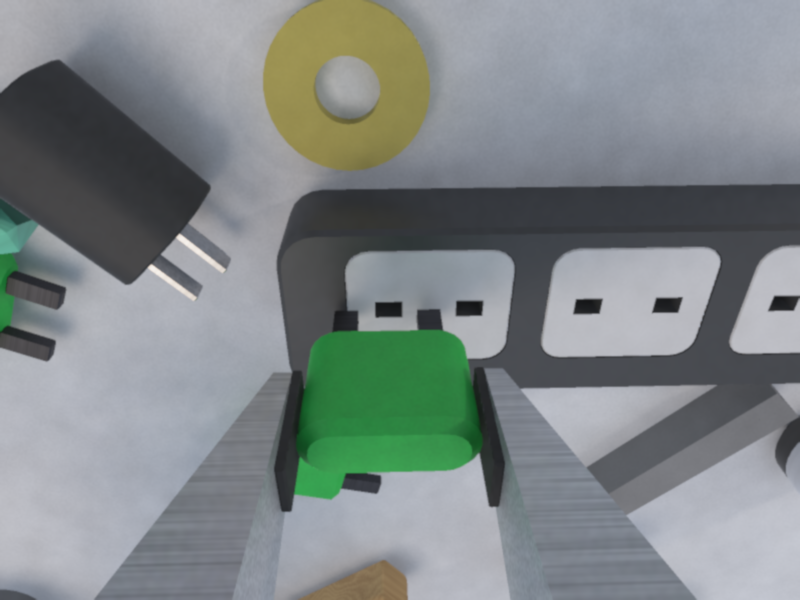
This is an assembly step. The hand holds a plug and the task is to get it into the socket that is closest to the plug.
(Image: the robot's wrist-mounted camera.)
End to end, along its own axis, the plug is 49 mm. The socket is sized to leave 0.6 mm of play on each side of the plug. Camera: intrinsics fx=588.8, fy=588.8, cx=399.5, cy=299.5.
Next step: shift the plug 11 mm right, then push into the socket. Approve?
Yes. It's already straight, so go ahead.
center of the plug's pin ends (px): (387, 315)
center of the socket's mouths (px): (429, 309)
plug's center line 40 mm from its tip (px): (389, 421)
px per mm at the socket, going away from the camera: 3.0
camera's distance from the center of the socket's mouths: 16.1 cm
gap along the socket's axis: 2 mm
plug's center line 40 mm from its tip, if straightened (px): (389, 421)
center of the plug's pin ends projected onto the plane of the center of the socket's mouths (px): (387, 311)
